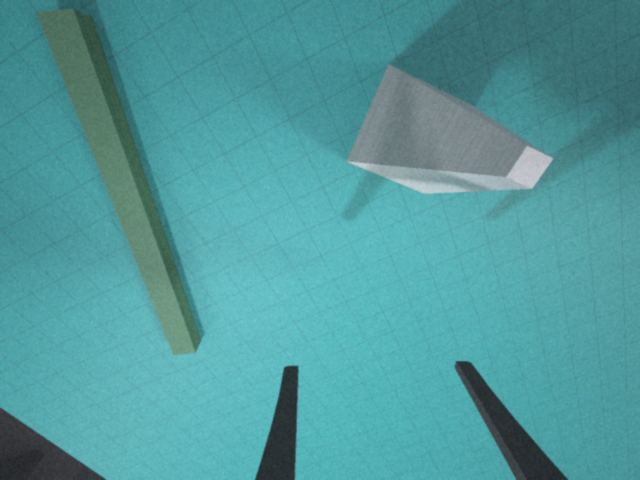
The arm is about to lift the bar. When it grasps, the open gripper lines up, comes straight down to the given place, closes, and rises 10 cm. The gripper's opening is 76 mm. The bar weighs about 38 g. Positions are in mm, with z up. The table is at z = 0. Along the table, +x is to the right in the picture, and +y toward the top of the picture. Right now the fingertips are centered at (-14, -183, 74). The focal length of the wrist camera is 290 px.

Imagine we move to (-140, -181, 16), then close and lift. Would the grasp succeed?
No.

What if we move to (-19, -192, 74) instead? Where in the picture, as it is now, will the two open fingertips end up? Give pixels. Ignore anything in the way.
(289, 381) and (442, 377)

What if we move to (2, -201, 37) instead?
(327, 339) and (447, 336)

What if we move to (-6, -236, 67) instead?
(314, 423) and (444, 419)

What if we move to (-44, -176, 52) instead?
(243, 326) and (384, 323)

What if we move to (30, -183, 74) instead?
(390, 365) and (543, 361)

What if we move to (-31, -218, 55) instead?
(272, 385) and (400, 381)

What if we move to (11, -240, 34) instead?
(339, 378) and (448, 375)
